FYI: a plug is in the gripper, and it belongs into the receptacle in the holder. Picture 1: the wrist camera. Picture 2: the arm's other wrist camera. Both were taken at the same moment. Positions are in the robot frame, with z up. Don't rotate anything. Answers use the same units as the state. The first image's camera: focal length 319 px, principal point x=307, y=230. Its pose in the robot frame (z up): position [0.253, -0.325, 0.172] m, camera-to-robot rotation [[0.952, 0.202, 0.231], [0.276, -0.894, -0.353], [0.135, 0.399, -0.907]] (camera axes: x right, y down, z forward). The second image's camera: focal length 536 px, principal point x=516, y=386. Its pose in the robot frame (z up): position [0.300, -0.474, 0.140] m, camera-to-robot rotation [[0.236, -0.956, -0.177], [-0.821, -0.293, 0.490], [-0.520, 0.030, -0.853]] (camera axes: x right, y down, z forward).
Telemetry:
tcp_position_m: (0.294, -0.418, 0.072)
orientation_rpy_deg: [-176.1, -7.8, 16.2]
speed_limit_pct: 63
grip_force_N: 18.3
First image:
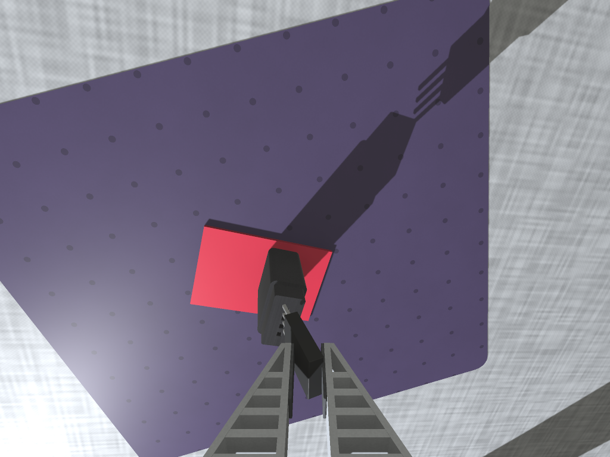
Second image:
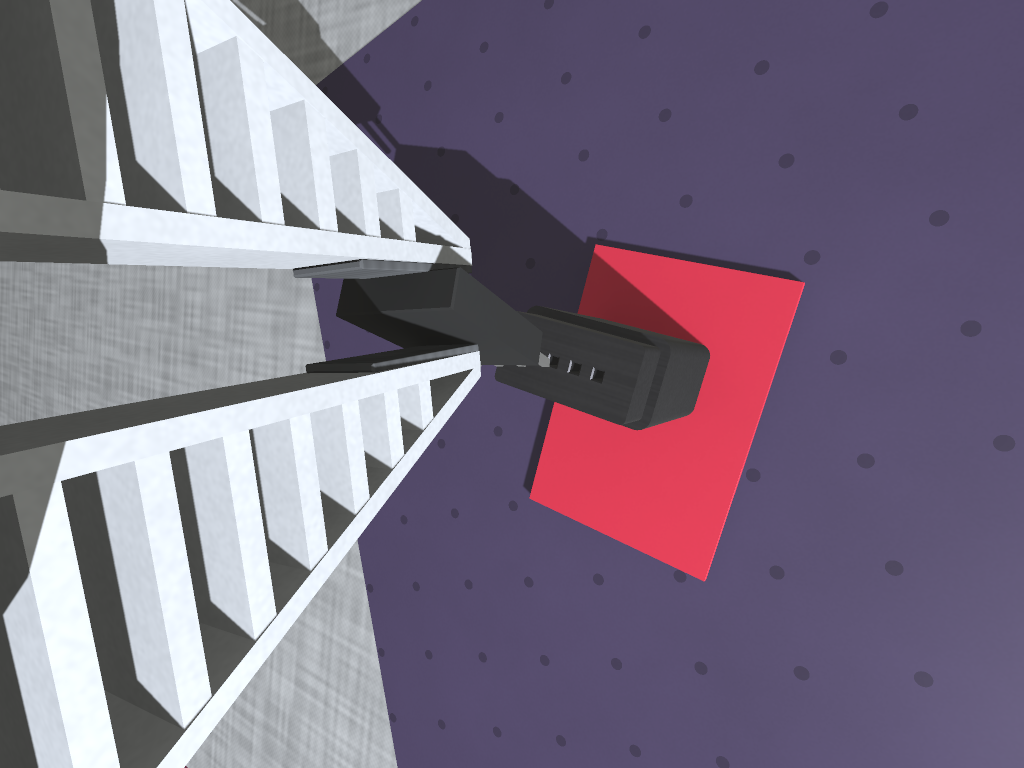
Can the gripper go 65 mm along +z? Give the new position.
(0.294, -0.418, 0.137)
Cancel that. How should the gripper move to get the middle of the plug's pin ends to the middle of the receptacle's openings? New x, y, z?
(0.296, -0.426, 0.065)
